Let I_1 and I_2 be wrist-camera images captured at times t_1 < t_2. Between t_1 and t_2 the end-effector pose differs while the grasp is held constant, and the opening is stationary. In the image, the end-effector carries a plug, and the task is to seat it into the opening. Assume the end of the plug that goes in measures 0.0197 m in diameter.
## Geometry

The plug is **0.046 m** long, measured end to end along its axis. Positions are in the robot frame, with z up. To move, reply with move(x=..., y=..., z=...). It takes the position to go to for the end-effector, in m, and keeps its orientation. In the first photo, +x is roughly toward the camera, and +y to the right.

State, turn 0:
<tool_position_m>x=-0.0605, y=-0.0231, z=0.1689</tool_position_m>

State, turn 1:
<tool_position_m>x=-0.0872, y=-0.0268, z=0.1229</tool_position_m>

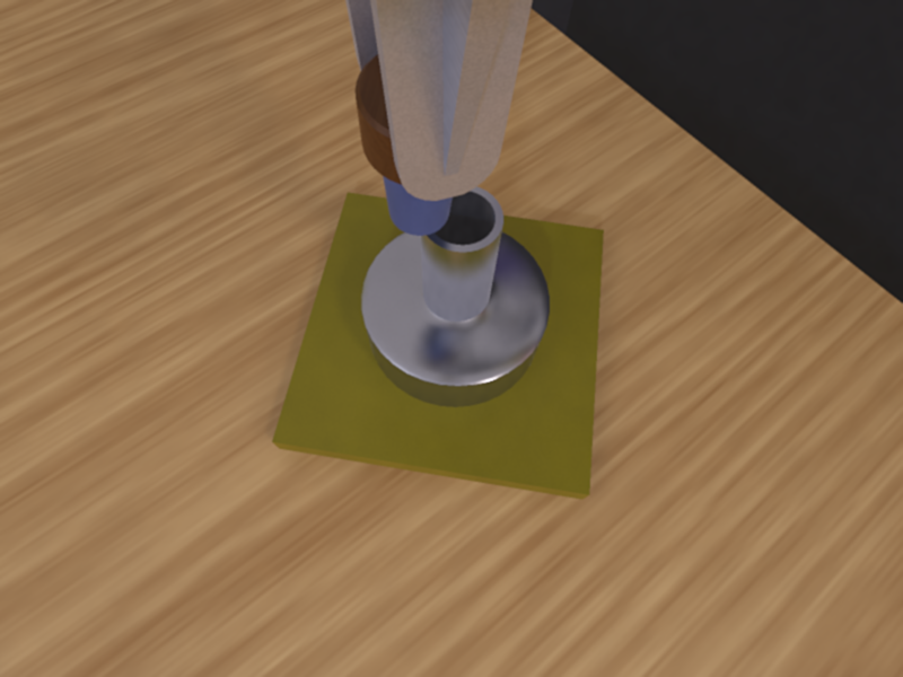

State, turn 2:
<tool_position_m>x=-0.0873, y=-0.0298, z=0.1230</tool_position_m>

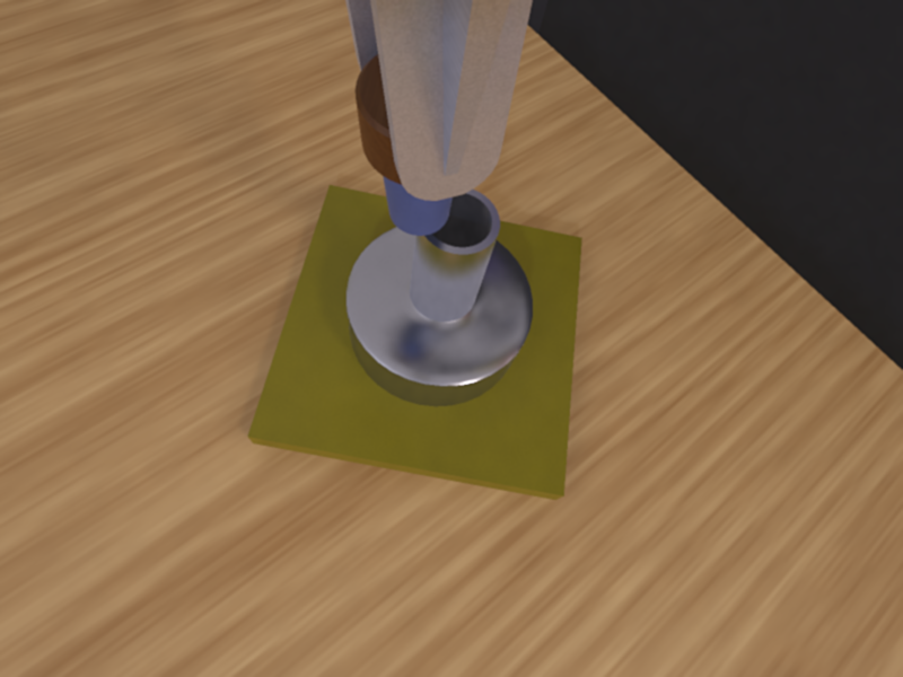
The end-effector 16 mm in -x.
move(x=-0.1033, y=-0.0298, z=0.1230)

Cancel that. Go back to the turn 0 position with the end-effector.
move(x=-0.0605, y=-0.0231, z=0.1689)
